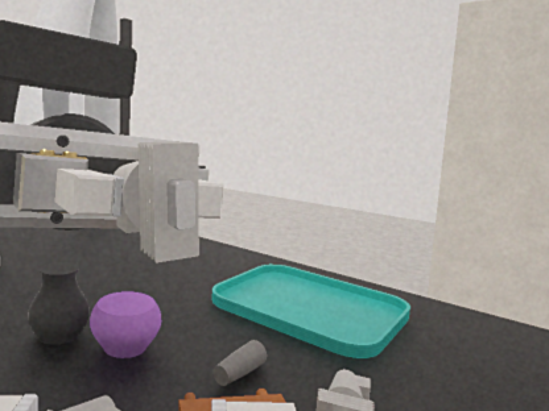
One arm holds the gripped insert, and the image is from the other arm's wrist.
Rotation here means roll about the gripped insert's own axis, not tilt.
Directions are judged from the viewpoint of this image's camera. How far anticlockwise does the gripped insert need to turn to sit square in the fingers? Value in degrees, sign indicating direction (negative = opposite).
-7.2
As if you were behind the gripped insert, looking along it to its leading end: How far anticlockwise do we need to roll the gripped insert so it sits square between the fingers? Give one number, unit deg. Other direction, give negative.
7.2
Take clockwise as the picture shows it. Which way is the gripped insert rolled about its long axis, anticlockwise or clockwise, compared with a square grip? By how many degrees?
7.2° anticlockwise
